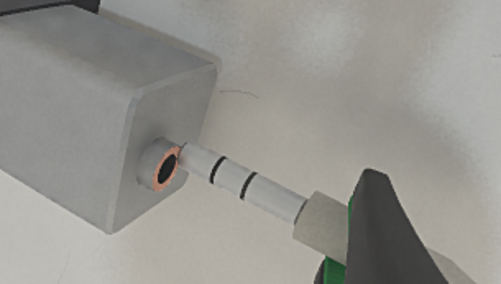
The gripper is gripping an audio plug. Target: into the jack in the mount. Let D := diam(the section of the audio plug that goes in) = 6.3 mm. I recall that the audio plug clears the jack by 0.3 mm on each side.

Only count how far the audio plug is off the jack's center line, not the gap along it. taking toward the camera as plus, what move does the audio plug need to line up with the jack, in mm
+3.2 mm
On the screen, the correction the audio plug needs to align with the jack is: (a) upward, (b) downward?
(b) downward
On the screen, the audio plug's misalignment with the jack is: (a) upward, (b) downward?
(a) upward
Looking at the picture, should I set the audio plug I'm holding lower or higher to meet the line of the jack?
lower
